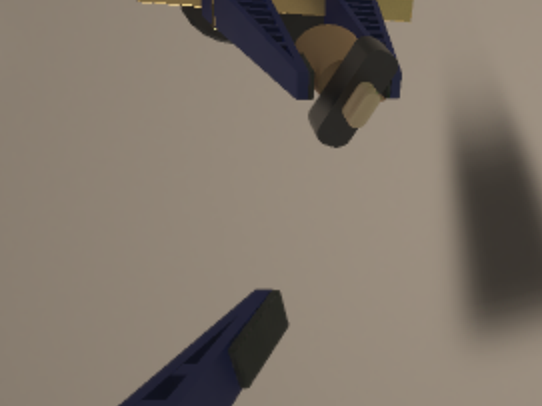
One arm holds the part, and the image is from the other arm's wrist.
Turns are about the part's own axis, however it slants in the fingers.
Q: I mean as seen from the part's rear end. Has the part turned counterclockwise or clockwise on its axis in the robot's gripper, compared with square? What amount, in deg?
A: 28° counterclockwise
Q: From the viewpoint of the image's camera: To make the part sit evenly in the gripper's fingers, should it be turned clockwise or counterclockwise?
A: counterclockwise
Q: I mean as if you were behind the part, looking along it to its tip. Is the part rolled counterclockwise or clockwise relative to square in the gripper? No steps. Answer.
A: counterclockwise
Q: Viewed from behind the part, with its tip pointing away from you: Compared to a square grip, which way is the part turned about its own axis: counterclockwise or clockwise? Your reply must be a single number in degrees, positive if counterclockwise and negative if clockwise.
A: 28
